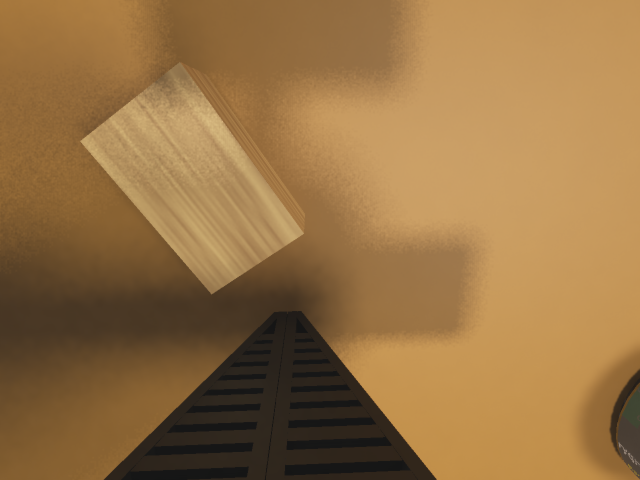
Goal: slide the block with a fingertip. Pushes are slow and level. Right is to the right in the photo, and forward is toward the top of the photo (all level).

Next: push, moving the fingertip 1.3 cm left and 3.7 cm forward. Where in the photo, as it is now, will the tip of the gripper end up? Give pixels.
(247, 233)

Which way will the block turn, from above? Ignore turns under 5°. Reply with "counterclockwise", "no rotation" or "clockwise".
no rotation

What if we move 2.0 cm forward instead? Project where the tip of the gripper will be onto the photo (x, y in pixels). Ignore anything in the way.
(287, 279)
